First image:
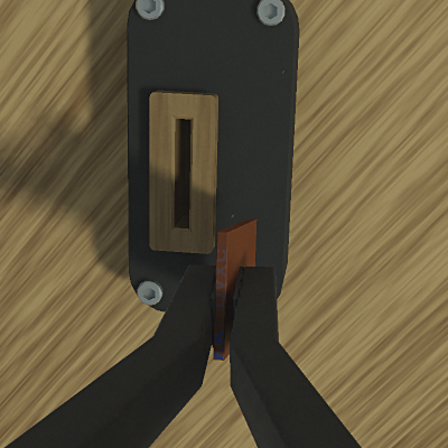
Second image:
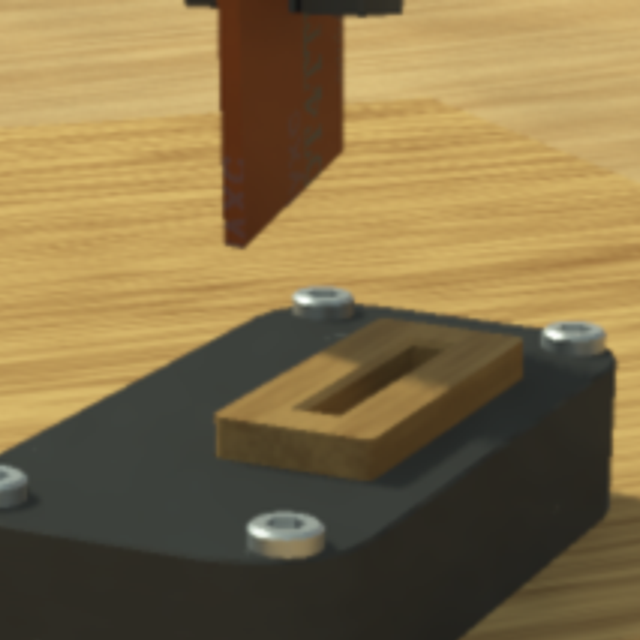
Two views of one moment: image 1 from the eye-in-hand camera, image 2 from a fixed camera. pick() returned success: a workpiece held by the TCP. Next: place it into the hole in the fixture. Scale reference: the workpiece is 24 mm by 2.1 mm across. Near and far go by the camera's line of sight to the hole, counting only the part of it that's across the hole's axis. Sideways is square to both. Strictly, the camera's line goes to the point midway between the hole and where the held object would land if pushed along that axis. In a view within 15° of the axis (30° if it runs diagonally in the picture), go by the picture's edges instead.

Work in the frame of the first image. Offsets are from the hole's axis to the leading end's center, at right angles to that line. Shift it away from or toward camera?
Toward

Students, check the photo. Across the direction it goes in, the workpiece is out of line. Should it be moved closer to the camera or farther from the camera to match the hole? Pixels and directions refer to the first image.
Closer

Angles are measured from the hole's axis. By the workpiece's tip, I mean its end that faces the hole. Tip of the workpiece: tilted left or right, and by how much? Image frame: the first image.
Right by 8.2°

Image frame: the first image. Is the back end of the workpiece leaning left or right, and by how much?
Left, 8.2°

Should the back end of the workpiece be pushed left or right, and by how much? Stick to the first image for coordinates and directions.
Right, 8.2°

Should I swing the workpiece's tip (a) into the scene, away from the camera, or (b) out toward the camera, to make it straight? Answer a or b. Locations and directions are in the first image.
b

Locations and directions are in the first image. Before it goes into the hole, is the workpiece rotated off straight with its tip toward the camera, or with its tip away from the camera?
It's rotated with its tip away from the camera.

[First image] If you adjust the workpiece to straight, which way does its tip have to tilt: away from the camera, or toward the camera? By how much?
Toward the camera, 7.6 degrees

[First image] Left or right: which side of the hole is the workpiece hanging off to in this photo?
right

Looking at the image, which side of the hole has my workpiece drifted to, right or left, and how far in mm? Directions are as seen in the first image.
Right, 24.2 mm

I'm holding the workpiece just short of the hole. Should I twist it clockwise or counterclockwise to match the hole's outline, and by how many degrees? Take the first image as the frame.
Clockwise, 1.6 degrees.

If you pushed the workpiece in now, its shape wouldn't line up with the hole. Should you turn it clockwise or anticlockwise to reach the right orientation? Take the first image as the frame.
Turn it clockwise.

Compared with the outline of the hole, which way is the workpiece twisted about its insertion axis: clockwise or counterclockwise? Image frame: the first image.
It's twisted counterclockwise.
